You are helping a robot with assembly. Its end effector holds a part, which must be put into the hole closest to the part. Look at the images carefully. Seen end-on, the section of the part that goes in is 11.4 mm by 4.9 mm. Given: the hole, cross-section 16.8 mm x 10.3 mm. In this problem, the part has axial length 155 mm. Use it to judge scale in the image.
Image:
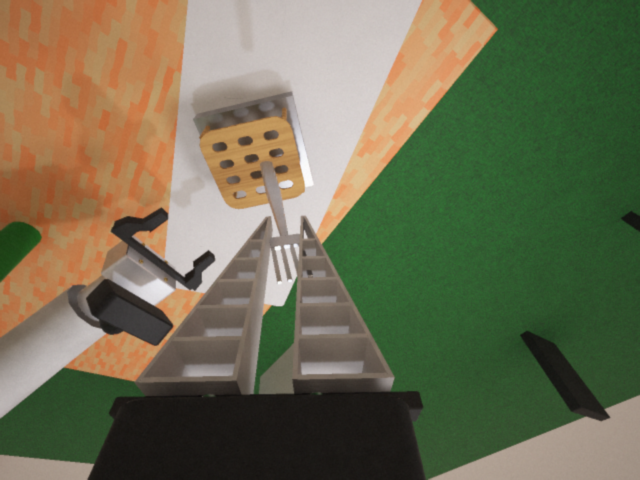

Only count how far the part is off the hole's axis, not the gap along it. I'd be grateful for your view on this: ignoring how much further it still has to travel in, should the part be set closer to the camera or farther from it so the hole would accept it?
closer
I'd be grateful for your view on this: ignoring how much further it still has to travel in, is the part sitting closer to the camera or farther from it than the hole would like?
farther
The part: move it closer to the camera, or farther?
Closer
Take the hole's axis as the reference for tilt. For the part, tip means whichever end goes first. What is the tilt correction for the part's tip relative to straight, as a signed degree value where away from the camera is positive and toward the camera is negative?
-5°
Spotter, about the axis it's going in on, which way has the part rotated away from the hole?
Clockwise
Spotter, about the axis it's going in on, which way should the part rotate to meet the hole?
Counterclockwise
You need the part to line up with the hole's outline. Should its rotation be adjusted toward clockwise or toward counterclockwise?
It should be adjusted toward counterclockwise.
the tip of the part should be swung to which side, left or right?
right
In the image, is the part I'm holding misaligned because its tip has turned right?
No
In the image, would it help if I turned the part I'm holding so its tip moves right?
Yes
